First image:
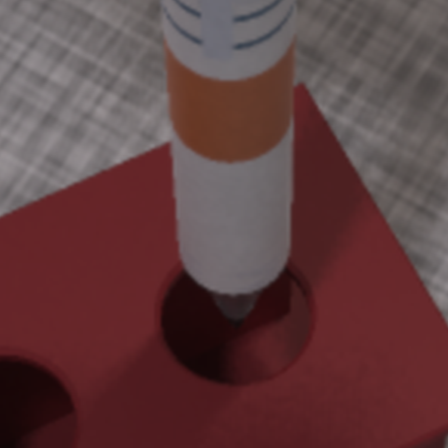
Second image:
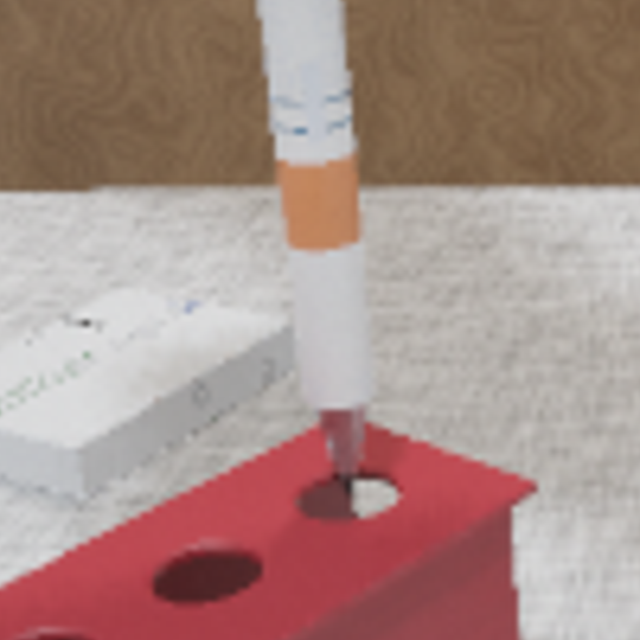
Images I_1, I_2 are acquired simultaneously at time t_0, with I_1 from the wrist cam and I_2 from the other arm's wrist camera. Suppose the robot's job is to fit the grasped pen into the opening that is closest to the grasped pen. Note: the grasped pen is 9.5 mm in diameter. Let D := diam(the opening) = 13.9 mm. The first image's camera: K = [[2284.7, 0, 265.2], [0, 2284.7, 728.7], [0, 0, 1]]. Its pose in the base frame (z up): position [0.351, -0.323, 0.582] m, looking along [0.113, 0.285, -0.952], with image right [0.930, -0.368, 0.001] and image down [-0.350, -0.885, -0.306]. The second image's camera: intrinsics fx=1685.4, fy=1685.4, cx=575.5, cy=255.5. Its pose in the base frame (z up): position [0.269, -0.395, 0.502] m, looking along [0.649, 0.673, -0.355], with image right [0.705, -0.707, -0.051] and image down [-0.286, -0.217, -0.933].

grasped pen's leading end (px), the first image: [236, 323]
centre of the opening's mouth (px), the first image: [235, 313]
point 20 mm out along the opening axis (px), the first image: [232, 199]
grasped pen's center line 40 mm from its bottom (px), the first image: [230, 88]
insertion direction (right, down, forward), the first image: [0.00, 0.31, 0.95]
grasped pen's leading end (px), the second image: [350, 495]
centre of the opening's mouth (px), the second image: [347, 492]
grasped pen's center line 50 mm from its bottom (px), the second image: [314, 140]
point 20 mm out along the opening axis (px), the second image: [331, 357]
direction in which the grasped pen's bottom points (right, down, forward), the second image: [0.04, 0.92, 0.38]
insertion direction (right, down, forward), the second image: [0.05, 0.93, 0.35]
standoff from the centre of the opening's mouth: 0.2 mm
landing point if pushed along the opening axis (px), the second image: [350, 496]
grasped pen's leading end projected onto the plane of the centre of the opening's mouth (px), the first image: [236, 324]
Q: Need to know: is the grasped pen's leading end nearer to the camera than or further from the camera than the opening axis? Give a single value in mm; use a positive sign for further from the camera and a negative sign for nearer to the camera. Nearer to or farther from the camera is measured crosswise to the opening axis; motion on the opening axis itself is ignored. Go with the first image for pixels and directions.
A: -1.2
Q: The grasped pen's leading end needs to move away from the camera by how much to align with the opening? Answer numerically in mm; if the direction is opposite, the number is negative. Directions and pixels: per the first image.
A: 1.2
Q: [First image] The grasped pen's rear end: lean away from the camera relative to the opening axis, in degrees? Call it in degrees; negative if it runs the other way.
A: -2
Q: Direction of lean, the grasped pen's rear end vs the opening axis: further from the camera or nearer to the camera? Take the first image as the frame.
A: nearer
